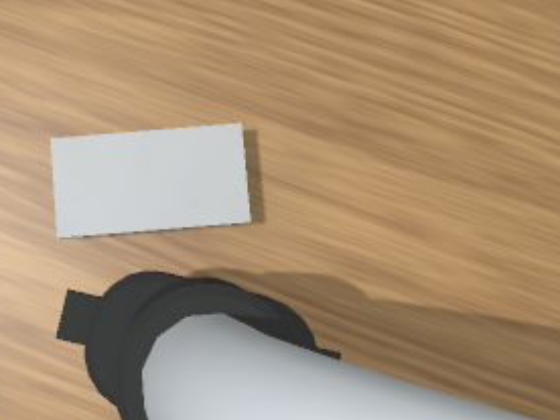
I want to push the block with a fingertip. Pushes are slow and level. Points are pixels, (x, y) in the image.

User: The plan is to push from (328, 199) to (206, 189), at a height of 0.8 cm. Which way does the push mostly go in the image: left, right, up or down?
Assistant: left

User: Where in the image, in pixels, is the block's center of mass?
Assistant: (150, 182)

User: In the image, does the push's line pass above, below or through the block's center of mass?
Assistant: Through it

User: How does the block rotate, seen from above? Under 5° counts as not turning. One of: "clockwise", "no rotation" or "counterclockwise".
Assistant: no rotation
